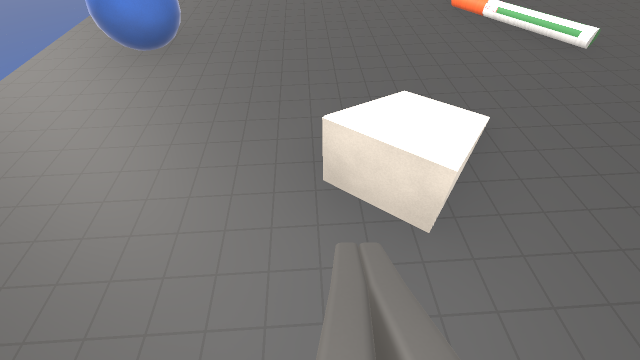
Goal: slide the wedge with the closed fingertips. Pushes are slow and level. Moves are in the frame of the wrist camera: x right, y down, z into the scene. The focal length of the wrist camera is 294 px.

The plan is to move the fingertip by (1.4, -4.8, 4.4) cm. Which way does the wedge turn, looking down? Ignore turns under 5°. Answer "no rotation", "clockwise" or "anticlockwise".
clockwise
